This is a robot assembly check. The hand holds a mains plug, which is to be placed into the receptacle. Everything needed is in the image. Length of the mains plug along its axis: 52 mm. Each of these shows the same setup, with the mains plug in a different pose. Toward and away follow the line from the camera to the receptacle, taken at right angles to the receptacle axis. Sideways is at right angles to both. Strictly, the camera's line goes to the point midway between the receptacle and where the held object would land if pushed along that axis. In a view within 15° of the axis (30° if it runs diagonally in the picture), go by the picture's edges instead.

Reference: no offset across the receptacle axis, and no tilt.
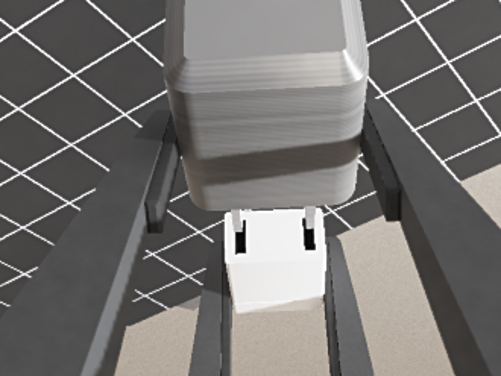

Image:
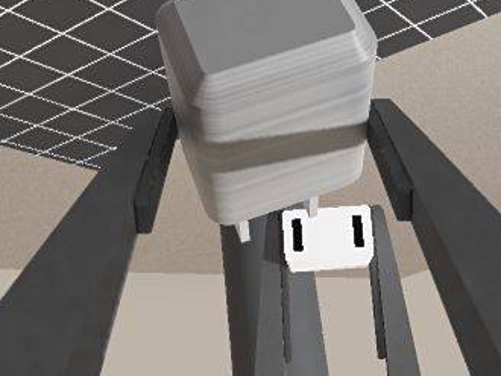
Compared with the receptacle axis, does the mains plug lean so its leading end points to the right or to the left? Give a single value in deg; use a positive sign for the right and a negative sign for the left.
-2
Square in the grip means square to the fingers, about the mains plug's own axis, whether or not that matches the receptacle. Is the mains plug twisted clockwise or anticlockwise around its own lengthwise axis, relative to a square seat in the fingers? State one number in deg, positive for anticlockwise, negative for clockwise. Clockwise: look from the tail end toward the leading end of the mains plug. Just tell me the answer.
18
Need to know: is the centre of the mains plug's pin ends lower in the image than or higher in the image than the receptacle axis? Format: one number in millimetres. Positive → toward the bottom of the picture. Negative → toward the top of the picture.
1
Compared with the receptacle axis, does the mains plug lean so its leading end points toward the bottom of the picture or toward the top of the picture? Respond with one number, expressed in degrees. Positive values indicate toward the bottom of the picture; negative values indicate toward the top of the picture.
19

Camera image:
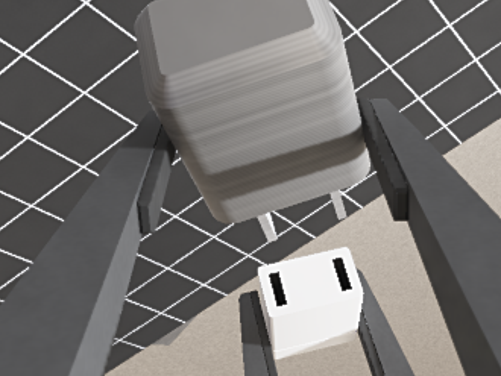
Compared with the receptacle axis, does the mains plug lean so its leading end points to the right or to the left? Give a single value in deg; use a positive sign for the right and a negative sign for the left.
11
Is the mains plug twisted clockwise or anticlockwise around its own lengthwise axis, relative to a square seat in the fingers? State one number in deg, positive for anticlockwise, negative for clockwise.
11
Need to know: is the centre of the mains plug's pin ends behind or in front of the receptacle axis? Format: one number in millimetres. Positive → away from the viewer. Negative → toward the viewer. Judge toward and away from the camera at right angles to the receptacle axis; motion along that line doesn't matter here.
4
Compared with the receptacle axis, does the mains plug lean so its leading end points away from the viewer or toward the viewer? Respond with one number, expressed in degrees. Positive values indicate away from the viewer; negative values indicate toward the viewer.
-1

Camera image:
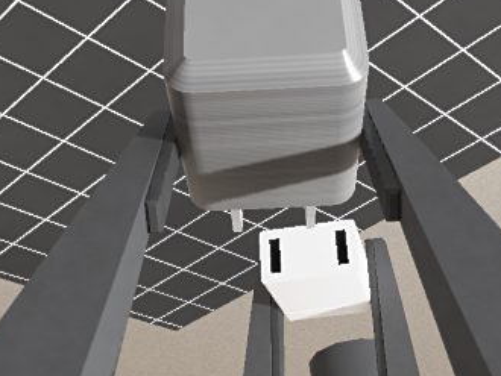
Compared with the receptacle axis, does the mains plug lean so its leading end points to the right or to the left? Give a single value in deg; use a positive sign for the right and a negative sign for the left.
-12
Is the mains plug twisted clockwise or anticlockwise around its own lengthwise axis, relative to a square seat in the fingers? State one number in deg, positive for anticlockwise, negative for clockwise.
0
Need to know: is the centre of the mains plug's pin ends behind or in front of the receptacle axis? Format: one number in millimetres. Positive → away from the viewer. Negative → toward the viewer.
4

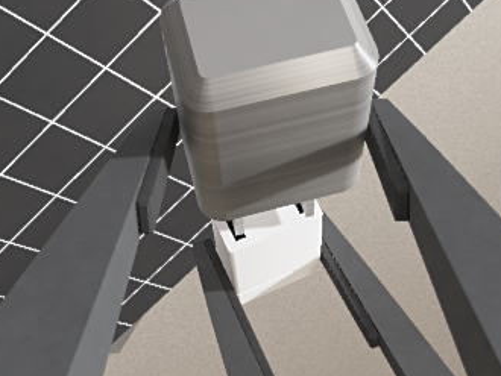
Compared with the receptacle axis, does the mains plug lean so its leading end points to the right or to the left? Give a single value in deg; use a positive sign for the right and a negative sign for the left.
-1
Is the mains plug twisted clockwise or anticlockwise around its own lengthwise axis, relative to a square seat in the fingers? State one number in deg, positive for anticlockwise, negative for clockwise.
13
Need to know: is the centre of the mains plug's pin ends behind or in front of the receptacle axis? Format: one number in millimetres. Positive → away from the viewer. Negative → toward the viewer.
-2
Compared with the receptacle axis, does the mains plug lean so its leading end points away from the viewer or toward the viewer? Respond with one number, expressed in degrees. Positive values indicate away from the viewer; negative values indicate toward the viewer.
2

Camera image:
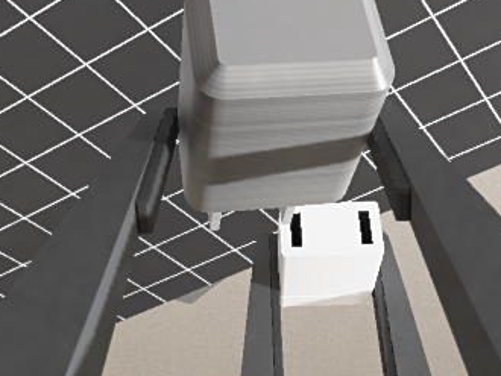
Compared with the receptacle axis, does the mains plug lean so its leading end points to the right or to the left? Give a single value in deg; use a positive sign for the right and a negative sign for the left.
-7
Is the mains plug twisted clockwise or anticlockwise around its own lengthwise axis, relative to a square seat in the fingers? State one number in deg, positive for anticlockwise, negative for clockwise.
6
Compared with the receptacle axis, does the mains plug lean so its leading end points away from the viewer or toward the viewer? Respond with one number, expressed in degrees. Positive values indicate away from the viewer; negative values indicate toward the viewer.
1

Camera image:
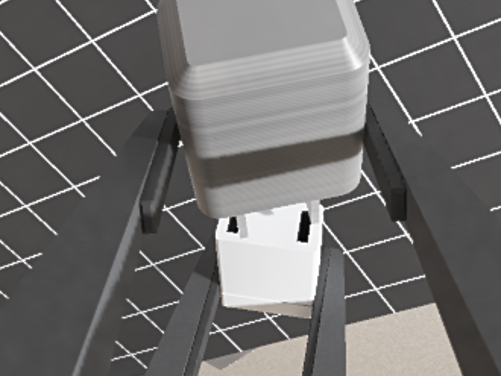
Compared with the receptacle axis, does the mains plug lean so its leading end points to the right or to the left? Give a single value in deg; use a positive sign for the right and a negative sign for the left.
2
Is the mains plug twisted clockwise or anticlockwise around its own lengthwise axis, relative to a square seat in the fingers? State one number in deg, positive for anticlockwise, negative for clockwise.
9
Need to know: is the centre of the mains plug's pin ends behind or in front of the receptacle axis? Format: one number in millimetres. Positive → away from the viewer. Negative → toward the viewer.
-1
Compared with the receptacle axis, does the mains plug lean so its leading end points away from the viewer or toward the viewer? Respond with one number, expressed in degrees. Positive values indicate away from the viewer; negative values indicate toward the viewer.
7

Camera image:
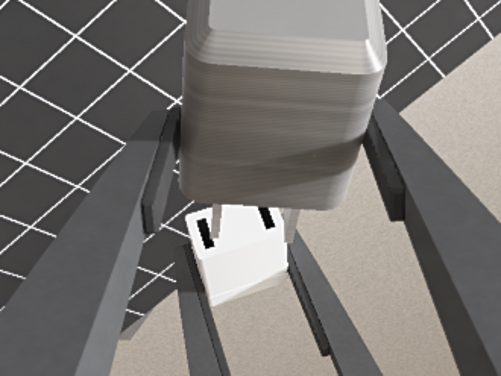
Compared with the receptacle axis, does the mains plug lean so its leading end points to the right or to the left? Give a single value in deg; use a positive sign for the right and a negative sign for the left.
-8
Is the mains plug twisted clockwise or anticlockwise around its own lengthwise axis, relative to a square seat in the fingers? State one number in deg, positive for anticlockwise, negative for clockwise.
-2
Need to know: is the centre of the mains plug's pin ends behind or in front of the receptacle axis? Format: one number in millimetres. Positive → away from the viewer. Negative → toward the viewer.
-11
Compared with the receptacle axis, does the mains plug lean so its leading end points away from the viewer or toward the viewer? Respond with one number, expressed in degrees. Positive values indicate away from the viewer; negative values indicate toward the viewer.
-4
